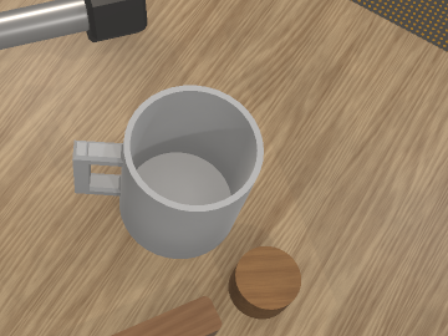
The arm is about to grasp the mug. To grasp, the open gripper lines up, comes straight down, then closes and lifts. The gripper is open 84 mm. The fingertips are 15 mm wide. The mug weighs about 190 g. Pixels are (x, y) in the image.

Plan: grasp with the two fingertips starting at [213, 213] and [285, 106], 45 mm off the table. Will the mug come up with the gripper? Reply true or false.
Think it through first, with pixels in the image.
Way in: a finger hits the mug at [222, 200].
Answer: false
